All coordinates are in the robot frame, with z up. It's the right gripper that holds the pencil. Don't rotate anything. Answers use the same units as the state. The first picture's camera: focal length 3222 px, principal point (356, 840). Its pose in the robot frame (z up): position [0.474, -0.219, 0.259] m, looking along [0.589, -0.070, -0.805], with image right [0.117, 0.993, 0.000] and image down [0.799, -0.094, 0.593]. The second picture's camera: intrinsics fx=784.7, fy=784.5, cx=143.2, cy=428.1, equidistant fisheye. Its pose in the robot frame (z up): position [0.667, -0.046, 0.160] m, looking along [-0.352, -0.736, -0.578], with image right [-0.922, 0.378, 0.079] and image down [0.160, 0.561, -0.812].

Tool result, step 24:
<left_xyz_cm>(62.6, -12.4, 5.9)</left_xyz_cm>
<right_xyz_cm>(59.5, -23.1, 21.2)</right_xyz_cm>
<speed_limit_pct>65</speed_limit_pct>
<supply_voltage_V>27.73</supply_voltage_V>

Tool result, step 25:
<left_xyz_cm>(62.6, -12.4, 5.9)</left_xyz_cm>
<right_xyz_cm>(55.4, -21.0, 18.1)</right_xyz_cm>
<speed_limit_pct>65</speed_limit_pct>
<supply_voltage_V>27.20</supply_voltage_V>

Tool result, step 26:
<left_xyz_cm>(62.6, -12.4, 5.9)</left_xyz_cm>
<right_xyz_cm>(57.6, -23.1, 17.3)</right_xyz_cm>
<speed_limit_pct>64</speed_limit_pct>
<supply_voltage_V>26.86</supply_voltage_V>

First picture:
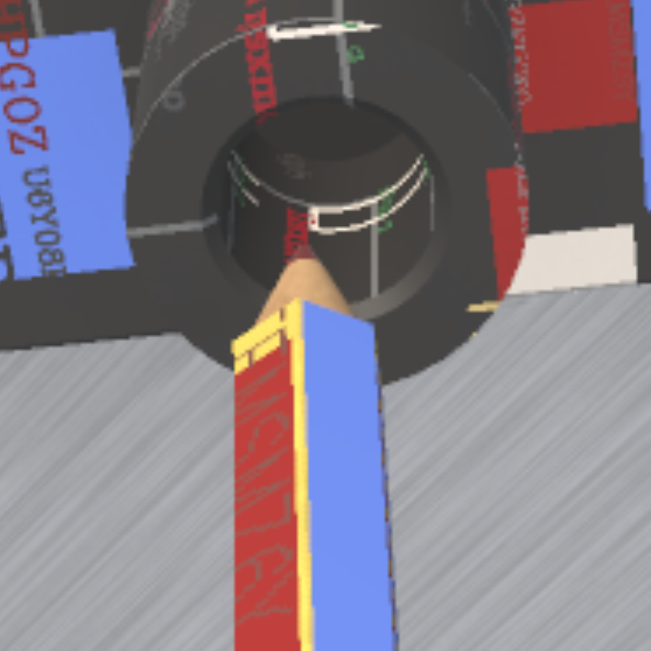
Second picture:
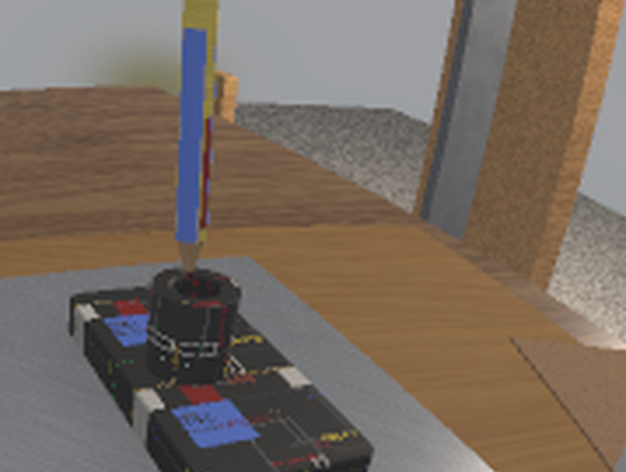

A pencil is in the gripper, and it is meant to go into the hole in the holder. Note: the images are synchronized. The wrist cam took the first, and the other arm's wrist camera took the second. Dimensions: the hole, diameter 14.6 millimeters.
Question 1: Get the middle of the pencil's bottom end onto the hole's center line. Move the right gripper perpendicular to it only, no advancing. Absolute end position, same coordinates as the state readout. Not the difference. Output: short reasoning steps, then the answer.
Now at (57.6, -23.1, 17.3)
Move by (-0.2, 0.2, 0.0)
x: 57.6 - 0.2 = 57.4
y: -23.1 + 0.2 = -22.9
z: 17.3 + 0.0 = 17.3
Answer: (57.4, -22.9, 17.3)

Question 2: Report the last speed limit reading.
64%

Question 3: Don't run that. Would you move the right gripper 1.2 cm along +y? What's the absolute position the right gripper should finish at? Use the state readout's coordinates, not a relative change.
(57.6, -21.9, 17.3)

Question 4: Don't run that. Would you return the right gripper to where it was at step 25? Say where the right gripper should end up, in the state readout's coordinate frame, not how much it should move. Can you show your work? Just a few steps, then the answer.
Now at (57.6, -23.1, 17.3)
Move by (-2.2, 2.1, 0.8)
x: 57.6 - 2.2 = 55.4
y: -23.1 + 2.1 = -21.0
z: 17.3 + 0.8 = 18.1
Answer: (55.4, -21.0, 18.1)
